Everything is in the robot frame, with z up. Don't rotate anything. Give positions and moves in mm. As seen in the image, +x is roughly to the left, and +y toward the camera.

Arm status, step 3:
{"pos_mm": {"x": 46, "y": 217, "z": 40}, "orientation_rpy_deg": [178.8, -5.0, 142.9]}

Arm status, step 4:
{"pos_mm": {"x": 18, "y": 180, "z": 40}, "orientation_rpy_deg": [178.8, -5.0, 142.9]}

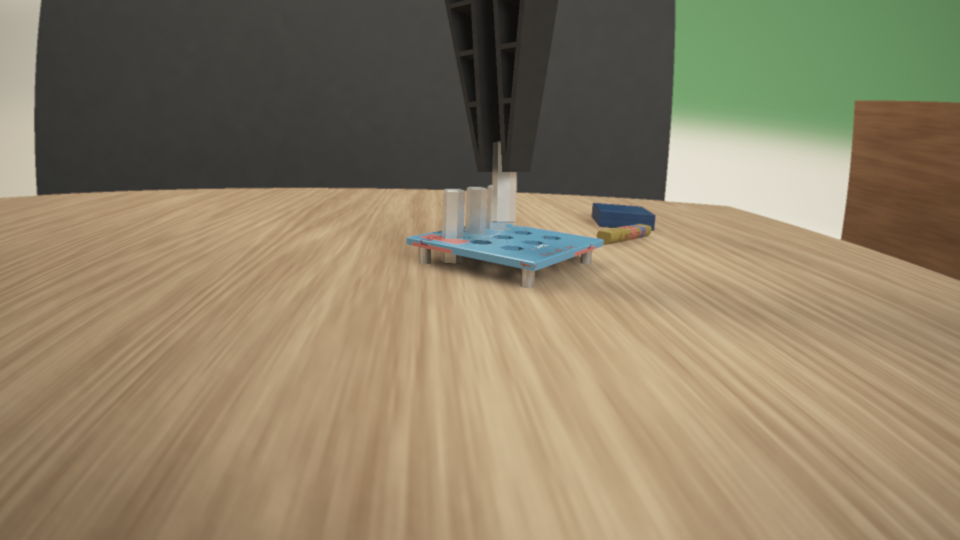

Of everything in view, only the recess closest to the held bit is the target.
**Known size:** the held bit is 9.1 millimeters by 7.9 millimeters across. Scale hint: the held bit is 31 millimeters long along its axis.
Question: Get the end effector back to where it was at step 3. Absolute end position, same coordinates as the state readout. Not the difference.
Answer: {"x": 46, "y": 217, "z": 40}
